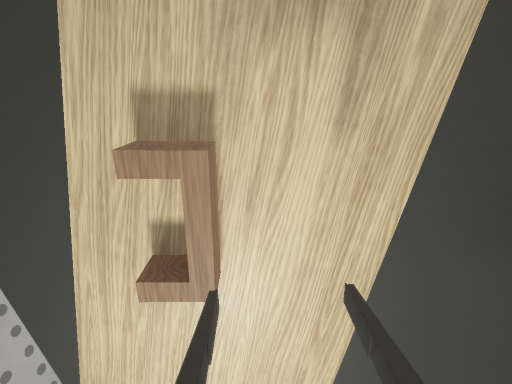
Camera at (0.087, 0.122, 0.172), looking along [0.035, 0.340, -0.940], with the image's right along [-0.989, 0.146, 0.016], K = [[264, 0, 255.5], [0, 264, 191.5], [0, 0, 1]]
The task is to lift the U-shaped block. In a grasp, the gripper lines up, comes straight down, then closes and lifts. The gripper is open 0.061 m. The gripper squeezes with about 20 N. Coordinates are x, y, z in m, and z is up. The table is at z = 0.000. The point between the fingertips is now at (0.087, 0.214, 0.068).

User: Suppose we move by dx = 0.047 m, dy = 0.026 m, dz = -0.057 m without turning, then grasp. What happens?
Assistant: A finger hits the U-shaped block on the way in.

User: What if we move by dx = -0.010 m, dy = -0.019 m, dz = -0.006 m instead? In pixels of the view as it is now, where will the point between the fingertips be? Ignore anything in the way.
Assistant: (295, 252)

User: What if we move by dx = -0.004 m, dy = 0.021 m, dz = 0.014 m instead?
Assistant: (297, 351)

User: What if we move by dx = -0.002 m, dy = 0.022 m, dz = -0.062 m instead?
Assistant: (278, 258)
